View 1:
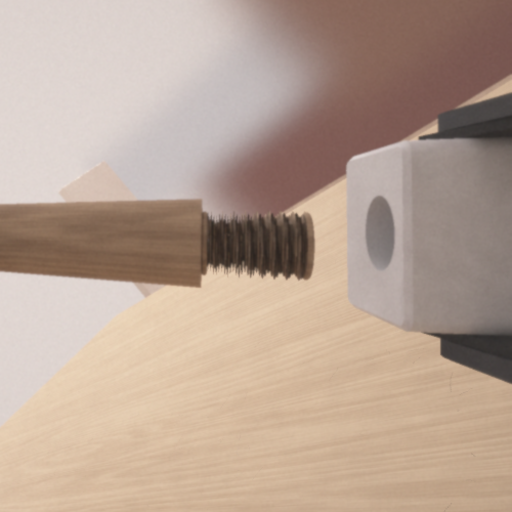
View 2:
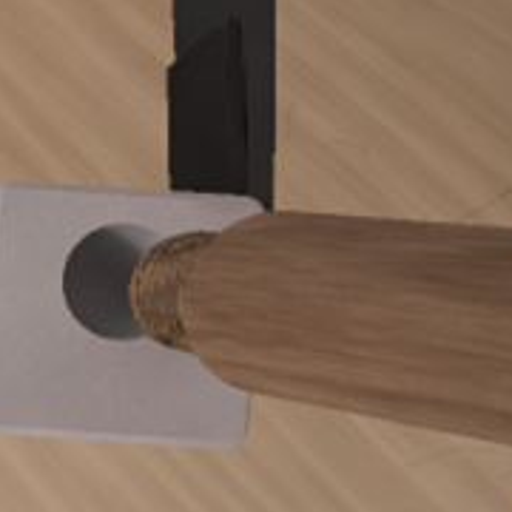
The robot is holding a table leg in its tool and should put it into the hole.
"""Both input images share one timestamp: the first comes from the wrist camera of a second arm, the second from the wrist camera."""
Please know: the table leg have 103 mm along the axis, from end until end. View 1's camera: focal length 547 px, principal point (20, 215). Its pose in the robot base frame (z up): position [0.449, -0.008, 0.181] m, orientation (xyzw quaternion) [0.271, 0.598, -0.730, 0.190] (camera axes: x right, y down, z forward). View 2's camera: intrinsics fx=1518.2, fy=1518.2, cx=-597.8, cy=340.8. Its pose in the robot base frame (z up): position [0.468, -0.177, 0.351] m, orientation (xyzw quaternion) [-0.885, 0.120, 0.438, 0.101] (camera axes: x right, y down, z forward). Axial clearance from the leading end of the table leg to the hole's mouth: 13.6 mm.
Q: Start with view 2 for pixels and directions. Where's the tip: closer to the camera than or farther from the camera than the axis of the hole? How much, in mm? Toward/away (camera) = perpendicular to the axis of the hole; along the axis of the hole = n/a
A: 3 mm farther
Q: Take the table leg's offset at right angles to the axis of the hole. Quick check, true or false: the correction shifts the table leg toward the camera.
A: True
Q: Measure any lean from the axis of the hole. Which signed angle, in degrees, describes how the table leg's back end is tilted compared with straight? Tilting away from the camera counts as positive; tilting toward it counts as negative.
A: -2°
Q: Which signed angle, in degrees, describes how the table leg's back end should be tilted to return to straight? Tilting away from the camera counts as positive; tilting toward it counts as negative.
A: +2°
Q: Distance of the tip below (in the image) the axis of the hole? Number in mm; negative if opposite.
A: +2
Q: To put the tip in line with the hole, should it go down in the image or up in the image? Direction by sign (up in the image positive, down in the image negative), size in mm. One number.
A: +2
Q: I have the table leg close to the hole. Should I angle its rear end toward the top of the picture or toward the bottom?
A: Top
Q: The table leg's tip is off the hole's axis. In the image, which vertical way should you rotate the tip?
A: Down
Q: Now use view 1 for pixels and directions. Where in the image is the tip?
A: (309, 246)
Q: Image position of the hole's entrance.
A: (379, 233)
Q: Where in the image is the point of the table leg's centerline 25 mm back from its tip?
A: (193, 242)
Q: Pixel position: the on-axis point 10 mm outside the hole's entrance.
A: (328, 233)
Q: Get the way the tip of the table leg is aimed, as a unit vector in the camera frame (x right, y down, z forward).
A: [0.94, 0.01, -0.33]
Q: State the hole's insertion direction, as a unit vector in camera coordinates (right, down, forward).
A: [0.97, -0.01, -0.25]
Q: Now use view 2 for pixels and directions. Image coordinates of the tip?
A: (189, 291)
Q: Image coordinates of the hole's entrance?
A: (122, 281)
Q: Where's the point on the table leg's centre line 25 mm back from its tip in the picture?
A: (286, 304)
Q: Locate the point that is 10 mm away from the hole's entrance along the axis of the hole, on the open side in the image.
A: (154, 279)
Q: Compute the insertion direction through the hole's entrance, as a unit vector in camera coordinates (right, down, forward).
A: [0.05, -0.01, 1.00]
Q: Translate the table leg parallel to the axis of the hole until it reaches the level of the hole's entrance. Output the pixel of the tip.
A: (143, 293)
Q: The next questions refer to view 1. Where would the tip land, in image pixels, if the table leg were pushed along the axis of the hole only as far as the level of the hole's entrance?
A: (376, 246)
